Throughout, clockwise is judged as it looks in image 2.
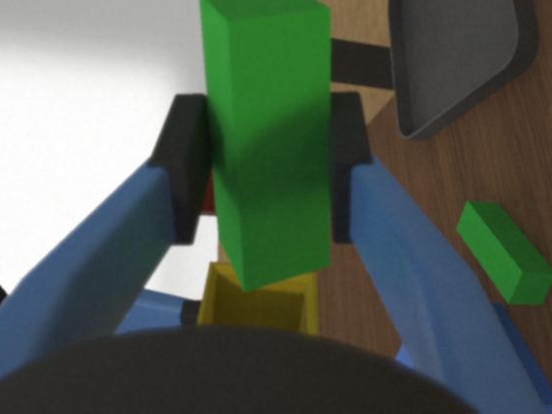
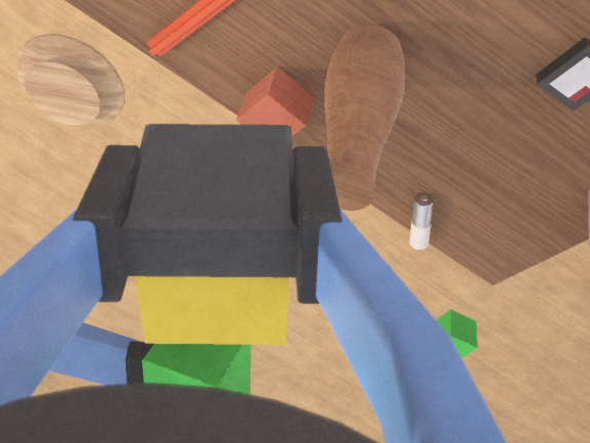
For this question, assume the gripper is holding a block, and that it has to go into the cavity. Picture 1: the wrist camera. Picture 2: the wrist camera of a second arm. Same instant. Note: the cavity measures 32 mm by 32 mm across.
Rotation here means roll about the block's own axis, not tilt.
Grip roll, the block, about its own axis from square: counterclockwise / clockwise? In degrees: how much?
Clockwise, 23°
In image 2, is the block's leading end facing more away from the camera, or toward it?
Toward
